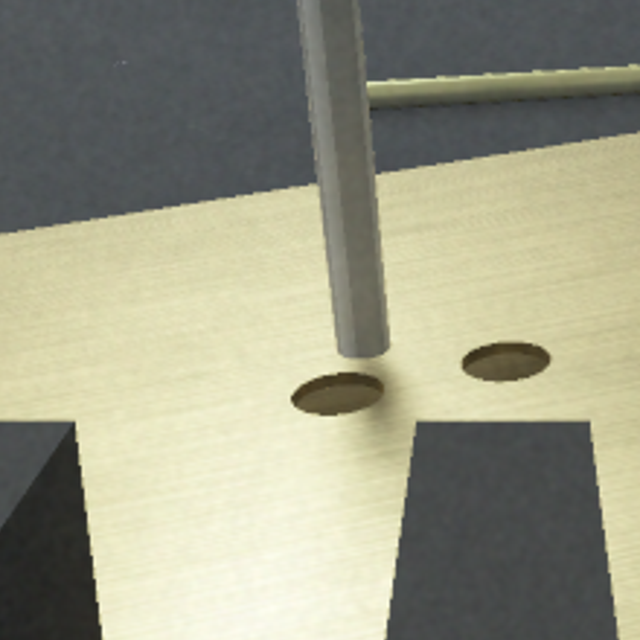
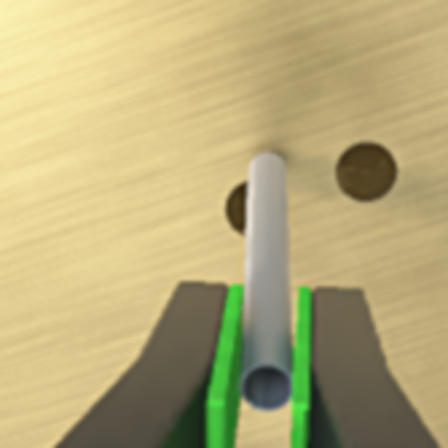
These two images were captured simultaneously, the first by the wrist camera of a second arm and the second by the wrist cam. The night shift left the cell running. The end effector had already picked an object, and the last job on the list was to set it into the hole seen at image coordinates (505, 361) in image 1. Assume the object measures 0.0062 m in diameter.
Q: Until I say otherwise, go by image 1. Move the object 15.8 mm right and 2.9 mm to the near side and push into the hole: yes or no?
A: Yes. It's already straight, so go ahead.
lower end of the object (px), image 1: (363, 347)
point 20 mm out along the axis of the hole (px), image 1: (493, 191)
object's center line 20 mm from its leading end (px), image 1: (346, 179)
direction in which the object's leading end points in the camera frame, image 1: [0.04, 0.86, 0.51]
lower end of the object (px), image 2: (267, 171)
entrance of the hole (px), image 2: (366, 172)
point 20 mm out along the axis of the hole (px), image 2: (372, 212)
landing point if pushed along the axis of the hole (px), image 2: (268, 167)
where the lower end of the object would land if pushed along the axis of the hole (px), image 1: (365, 363)
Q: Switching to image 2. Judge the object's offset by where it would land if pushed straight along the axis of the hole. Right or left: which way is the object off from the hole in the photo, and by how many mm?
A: Left, 16.0 mm
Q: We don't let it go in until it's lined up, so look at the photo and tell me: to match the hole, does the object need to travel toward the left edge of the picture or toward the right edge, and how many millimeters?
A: Toward the right edge, 16.0 mm
